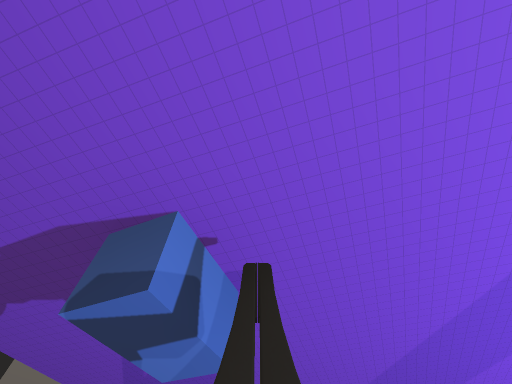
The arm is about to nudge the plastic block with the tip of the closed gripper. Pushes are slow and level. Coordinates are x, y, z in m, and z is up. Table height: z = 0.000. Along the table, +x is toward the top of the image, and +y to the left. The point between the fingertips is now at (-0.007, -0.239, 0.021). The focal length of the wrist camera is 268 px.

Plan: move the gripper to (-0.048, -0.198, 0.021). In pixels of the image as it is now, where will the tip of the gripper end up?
(181, 315)

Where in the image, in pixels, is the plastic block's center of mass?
(169, 300)

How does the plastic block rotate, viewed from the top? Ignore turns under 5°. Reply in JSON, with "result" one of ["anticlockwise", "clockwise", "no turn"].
{"result": "clockwise"}
